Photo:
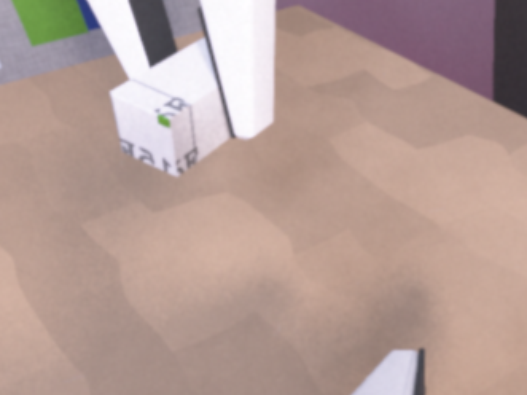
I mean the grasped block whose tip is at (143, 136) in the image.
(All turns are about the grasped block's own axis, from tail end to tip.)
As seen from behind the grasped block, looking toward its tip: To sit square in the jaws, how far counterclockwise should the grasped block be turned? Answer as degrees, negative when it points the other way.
-14

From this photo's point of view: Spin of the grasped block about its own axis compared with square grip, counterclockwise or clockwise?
clockwise

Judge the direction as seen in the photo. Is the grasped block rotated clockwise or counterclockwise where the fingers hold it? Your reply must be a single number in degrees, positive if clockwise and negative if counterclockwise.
14

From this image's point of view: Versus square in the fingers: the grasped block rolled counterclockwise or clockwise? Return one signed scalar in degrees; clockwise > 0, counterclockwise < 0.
14
